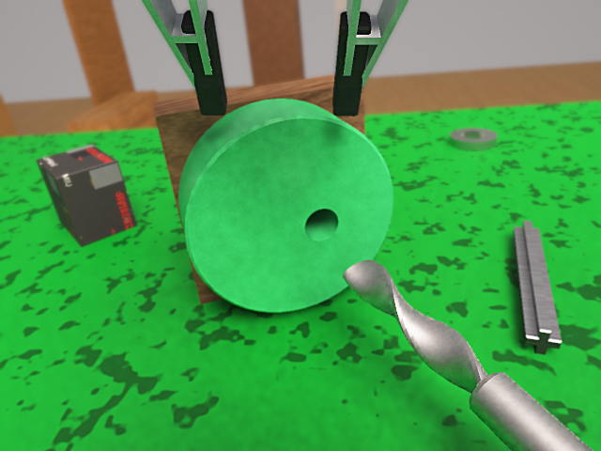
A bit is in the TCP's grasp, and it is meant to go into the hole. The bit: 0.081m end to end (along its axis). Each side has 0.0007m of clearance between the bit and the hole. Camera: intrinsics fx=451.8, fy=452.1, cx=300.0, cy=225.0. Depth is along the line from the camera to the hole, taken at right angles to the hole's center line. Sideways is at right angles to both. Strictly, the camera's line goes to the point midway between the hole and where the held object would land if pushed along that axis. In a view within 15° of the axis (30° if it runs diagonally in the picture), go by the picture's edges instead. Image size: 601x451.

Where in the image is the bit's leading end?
(357, 268)
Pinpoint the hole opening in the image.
(321, 224)
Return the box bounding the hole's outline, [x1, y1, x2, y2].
[304, 208, 338, 240]
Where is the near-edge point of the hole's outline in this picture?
(312, 213)
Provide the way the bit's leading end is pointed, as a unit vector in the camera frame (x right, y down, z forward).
[-0.53, -0.51, 0.68]
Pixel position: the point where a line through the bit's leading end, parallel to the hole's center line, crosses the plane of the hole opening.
(321, 224)
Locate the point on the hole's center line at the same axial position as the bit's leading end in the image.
(357, 269)
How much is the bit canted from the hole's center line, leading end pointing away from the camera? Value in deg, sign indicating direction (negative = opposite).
-15
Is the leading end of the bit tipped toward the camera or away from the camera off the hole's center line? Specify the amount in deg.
toward, 15°
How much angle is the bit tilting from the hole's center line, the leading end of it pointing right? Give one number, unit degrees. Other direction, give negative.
-7
